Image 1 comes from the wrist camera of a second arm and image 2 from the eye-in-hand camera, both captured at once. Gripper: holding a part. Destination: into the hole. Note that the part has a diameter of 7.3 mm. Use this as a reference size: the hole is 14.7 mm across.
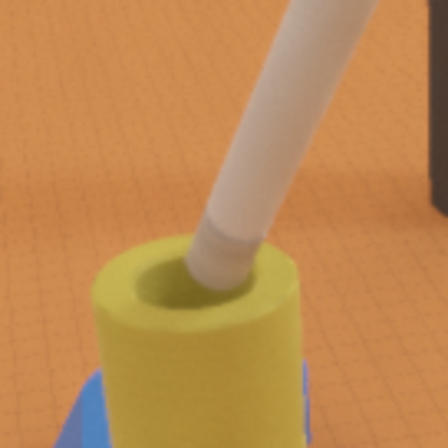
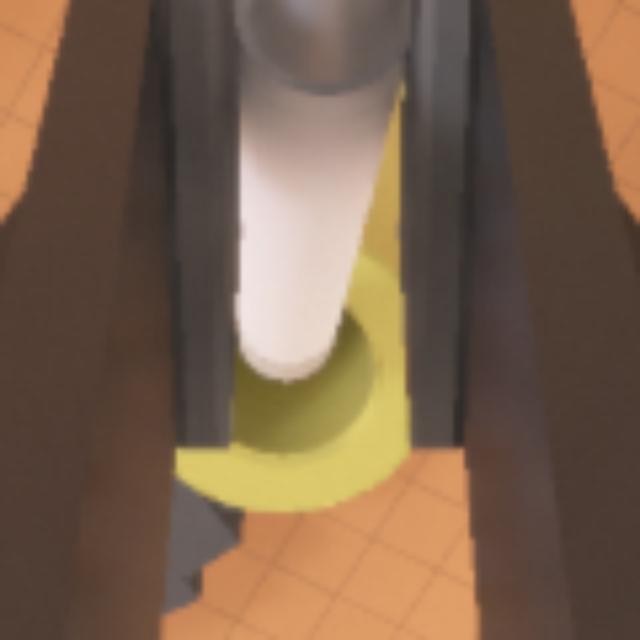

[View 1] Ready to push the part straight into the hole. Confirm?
No. Tilt the part's back end 17° left and 28° away from the camera, pivoting on its leading end. Move the part 4 mm away from the camera. Then push it straight in.
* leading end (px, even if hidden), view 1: [215, 268]
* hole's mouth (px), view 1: [194, 277]
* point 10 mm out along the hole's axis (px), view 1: [187, 200]
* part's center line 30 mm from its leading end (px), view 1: [292, 94]
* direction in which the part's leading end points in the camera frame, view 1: [-0.27, 0.46, 0.85]
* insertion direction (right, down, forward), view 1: [0.06, 0.82, 0.57]
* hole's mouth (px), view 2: [282, 375]
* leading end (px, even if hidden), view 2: [286, 334]
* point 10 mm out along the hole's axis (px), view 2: [279, 432]
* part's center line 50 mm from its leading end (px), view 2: [301, 204]
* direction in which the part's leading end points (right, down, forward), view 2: [-0.03, 0.24, 0.97]
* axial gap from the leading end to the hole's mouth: 3 mm
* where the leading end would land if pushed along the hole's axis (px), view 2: [286, 318]
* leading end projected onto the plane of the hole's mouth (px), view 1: [217, 291]
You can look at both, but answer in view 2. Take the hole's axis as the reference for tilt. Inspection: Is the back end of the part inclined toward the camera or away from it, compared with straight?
The back end is inclined 33° toward the camera.
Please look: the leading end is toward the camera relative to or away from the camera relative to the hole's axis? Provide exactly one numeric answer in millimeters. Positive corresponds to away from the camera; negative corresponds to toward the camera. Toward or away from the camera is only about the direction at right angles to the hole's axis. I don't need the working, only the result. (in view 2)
-5
